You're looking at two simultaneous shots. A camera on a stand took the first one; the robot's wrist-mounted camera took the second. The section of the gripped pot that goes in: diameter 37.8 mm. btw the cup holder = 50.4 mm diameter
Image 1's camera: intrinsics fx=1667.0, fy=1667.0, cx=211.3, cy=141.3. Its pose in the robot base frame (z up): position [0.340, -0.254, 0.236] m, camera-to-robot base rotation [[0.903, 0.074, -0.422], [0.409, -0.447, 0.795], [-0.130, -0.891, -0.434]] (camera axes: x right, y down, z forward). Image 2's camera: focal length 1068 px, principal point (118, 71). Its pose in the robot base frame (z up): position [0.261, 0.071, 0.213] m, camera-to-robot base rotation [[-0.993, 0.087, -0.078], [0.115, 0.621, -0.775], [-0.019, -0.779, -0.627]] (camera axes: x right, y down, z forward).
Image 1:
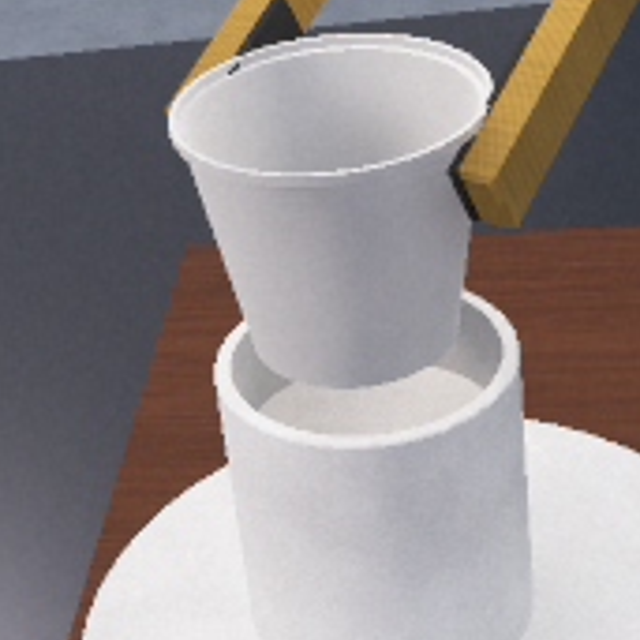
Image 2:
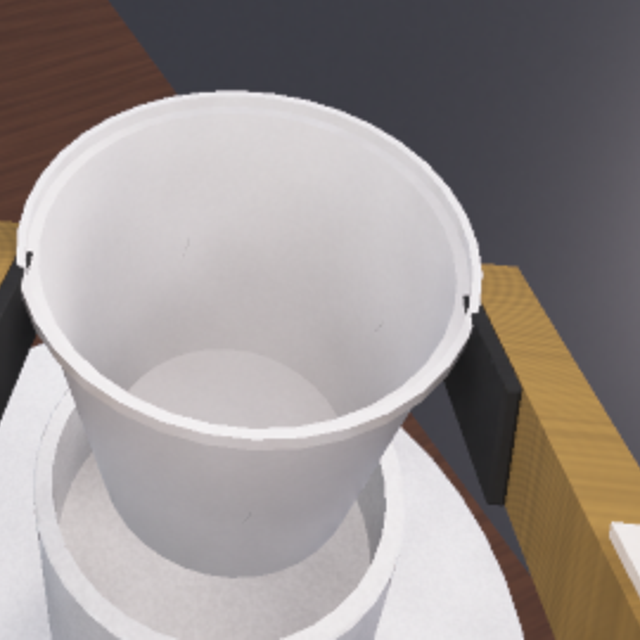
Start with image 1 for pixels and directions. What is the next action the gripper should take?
It's lined up and straight, so guide it straight in.
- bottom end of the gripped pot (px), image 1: (355, 328)
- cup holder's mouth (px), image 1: (365, 353)
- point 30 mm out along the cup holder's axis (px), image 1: (349, 212)
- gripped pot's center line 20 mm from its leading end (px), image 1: (344, 234)
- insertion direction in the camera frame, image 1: [0.13, 0.89, 0.43]
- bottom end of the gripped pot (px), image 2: (227, 452)
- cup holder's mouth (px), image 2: (217, 473)
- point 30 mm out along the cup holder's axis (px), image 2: (225, 352)
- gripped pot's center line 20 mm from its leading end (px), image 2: (234, 370)
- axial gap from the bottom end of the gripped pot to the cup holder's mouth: 5.5 mm
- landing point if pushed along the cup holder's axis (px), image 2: (225, 472)
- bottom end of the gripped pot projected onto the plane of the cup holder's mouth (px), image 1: (358, 353)
